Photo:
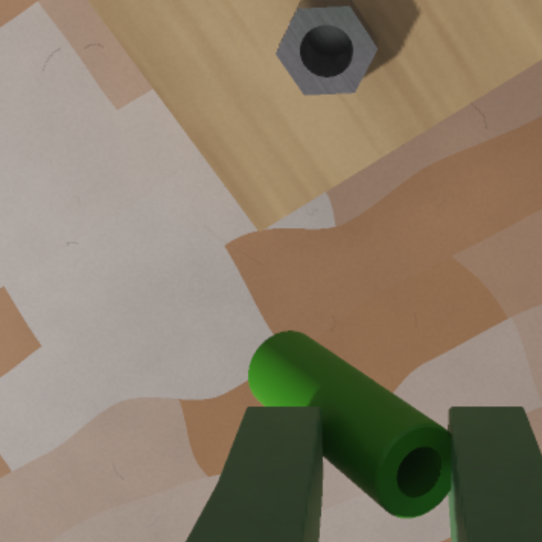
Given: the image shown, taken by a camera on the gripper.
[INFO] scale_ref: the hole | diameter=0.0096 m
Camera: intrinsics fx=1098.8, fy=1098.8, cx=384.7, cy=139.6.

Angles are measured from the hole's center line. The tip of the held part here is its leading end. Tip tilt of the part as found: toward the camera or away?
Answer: As found, the tip is tilted 15° away from the camera.

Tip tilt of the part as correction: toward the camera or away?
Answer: As correction, the tip should be tilted 15° toward the camera.

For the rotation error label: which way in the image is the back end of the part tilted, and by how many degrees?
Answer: Right, 28°

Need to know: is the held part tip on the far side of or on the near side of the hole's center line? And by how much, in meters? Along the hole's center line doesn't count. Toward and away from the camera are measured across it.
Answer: 0.0115 m to the far side

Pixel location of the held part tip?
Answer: (284, 369)

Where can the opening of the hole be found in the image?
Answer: (326, 51)

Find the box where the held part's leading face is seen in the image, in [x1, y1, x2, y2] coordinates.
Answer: [248, 330, 320, 407]

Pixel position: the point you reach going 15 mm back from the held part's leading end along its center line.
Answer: (353, 422)

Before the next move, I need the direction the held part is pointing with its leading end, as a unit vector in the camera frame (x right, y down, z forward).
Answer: [-0.50, -0.14, 0.85]

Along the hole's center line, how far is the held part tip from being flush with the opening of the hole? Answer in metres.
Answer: Hard to tell from nearly end-on: about 0.0750 to 0.0960 m. A side view would settle it.

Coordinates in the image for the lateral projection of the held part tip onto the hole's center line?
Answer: (280, 264)

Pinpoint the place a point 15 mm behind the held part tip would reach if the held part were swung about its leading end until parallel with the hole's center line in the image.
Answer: (270, 453)

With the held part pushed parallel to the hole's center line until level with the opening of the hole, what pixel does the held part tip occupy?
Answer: (328, 114)
